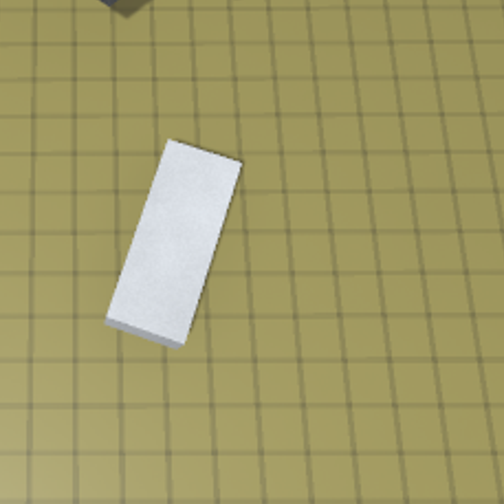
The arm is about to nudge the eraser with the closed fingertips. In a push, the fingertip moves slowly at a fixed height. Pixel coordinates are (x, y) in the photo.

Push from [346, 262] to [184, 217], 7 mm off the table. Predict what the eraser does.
It slides, and turns counterclockwise by about 35° (seen from above).
